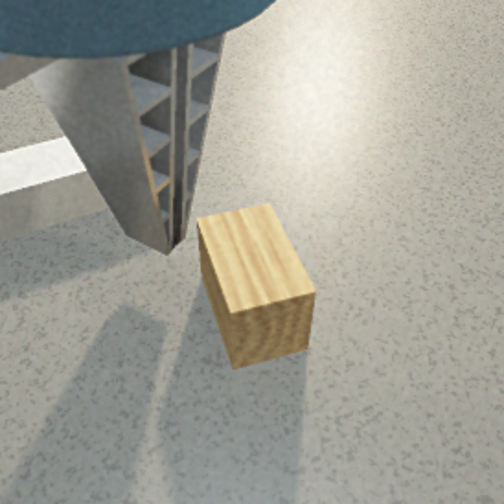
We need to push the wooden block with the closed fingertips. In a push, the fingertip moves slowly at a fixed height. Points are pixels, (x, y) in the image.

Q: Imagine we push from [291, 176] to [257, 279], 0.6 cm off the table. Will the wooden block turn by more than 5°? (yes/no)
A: no

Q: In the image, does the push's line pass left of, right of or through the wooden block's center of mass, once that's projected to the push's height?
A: Through it

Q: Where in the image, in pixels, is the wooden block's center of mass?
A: [251, 283]

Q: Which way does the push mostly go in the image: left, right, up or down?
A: down
